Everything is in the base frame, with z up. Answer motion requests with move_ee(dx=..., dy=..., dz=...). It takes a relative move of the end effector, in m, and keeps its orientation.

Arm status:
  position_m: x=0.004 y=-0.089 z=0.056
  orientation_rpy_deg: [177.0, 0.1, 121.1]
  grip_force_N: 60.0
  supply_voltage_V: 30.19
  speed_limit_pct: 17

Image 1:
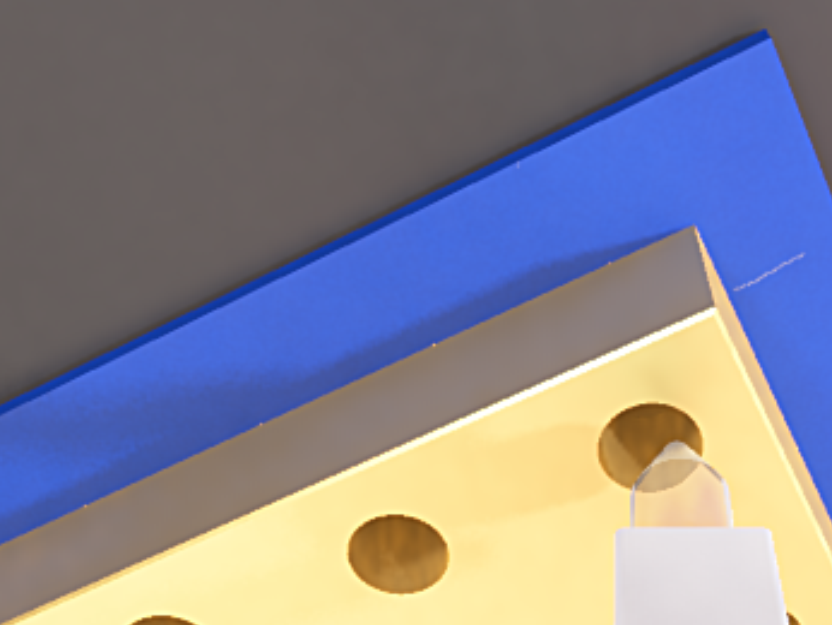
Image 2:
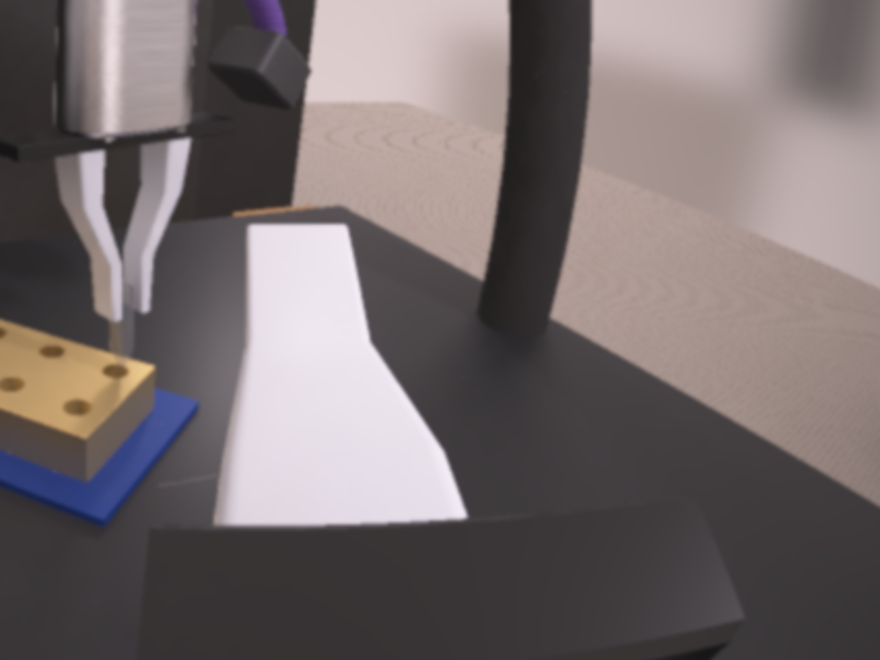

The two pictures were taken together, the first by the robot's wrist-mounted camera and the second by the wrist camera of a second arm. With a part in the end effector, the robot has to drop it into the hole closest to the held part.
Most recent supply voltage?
30.19 V
